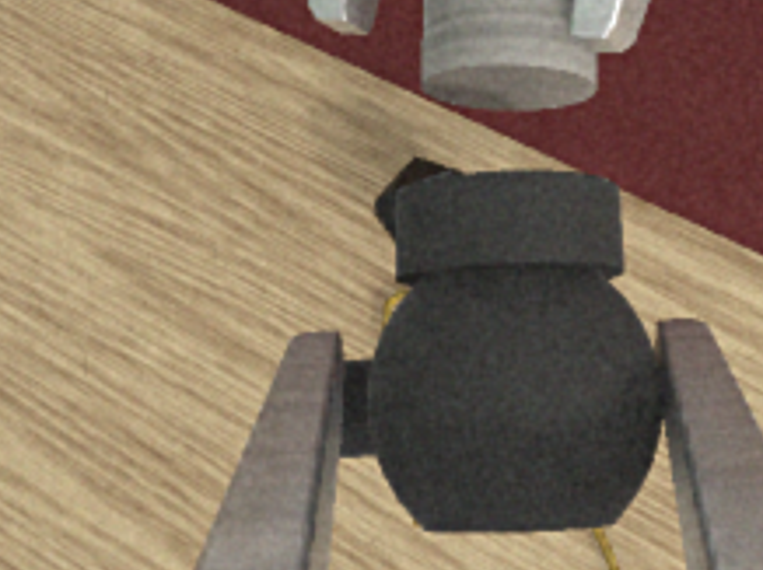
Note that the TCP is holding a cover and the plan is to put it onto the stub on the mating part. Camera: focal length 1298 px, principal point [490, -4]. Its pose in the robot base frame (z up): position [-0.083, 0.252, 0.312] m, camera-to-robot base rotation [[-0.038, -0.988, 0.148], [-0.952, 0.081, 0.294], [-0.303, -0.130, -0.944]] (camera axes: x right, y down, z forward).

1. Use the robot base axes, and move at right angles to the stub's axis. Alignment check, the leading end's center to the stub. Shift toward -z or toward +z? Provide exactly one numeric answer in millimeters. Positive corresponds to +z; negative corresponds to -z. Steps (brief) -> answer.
Move to the right ≈ 0.0 mm, along [-0.06, -0.96, -0.29]
Move further from the camera ≈ 2.1 mm, along [-0.18, 0.30, -0.94]
z: 0.0 × -0.29 + 2.1 × -0.94 = -2.0 mm
So: -2.0

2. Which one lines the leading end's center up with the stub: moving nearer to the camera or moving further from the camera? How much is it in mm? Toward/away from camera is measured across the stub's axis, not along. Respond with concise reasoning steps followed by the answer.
Leading end at [507, 191], stub at [508, 88]
Gap along the axis ≈ 11.3 mm
Pushed straight on, it lands at [508, 83]
Its miss has a component of 5.3 px nearer to the camera
Scale that way ≈ 2.5 px/mm
Offset = 5.3 / 2.5 = 2.1 mm
So: 2.1 mm further

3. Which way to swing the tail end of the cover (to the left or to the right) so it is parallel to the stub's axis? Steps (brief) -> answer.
Leading end at [507, 191]
30 mm back along its center line: [519, 509]
If it were straight, that would be at [501, 509]
The difference has a component of 17.1 px to the right
At about 10.68 px/mm, that's 17.1 / 10.68 = 1.6 mm
Its tail end leans asin(1.6 / 30) = 3° that way, so its leading end points to the left
So: Left

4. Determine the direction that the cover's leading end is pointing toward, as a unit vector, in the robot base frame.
[0.98, 0.05, -0.17]

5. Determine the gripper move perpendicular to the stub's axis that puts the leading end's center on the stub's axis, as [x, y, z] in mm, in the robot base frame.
[-0.4, 0.7, -2.0]

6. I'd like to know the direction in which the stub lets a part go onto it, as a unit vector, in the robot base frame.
[0.98, 0.00, -0.19]

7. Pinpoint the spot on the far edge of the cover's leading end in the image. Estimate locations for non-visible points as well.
[506, 210]

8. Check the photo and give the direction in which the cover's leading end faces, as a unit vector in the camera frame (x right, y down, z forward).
[-0.03, -0.95, 0.33]

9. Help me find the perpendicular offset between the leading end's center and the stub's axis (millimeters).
2.1

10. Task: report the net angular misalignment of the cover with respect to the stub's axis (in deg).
3
